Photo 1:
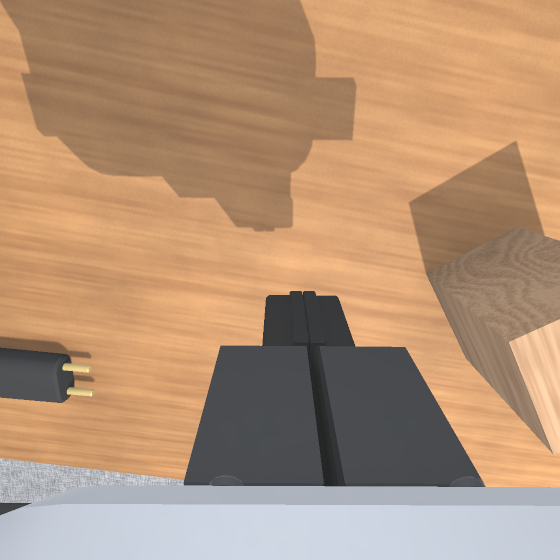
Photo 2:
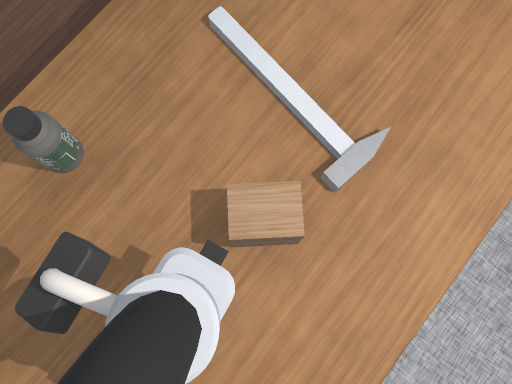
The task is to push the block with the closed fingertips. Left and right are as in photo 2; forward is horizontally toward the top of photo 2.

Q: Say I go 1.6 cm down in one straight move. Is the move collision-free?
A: Yes
